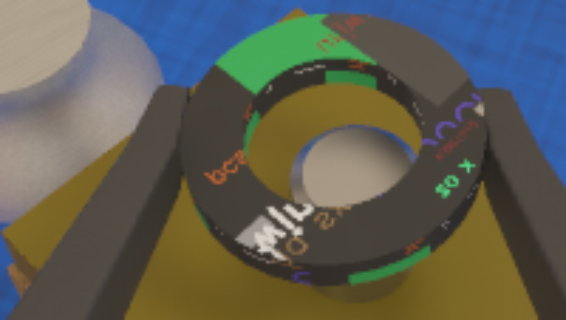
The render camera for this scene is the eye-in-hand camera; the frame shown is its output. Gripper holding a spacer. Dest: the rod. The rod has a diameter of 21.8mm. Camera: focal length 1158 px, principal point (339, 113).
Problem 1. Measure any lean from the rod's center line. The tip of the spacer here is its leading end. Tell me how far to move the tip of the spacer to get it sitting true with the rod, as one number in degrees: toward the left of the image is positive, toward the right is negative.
4°
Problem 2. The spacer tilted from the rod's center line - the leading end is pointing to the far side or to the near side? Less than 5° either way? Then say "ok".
ok
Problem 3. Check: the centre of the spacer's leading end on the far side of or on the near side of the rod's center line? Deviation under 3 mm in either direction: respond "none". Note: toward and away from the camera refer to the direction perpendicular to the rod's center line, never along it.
none
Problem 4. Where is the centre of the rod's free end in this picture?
(357, 173)
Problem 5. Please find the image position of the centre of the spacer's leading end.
(334, 153)
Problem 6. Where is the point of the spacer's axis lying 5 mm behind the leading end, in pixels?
(332, 135)
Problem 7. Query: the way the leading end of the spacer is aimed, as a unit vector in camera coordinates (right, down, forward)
[0.06, 0.59, 0.81]
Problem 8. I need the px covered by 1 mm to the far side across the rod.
5.3
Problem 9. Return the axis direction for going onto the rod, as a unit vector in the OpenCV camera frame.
[-0.01, 0.58, 0.81]
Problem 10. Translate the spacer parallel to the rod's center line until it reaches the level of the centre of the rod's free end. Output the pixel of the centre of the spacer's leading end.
(334, 171)
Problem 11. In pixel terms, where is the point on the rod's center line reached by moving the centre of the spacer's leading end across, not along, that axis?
(358, 155)
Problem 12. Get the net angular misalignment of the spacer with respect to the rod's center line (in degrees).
4
